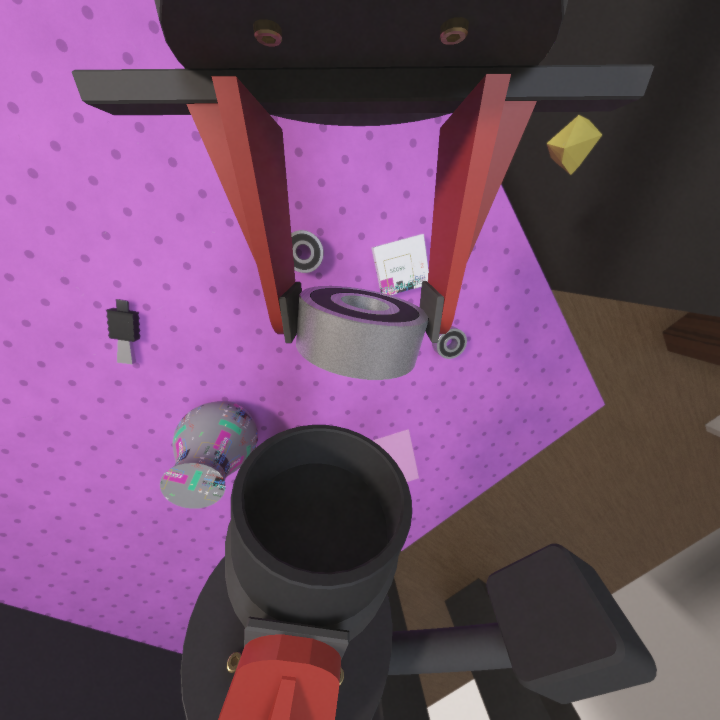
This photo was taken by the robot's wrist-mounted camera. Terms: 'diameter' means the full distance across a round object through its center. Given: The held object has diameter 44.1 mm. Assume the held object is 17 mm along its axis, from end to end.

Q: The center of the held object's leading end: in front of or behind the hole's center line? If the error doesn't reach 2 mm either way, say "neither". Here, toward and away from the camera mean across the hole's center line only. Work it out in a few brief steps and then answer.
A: Leading end at [356, 348], hole at [327, 482]
Gap along the axis ≈ 28.2 mm
Pushed straight in, it lands at [343, 409]
Its miss has a component of 73.2 px away from the viewer
Scale that way ≈ 2.01 px/mm
Offset = 73.2 / 2.01 = 36.4 mm
=> behind
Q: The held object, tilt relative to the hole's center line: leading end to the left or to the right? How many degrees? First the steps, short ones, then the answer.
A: Leading end at [356, 348]
10 mm back along its center line: [361, 322]
If it were straight, that would be at [362, 322]
The difference has a component of 1.0 px to the left
At about 2.83 px/mm, that's 1.0 / 2.83 = 0.4 mm
Its rear end leans asin(0.4 / 10) = 2° that way, so its leading end points to the right
=> right, 2°
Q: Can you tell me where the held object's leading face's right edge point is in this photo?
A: [415, 359]
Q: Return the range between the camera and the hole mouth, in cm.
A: 8.7 cm
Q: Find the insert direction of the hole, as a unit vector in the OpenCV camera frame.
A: [-0.21, 0.88, 0.43]
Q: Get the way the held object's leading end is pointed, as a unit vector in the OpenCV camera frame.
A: [-0.17, 0.88, 0.44]
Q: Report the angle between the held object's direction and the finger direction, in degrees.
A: 10°
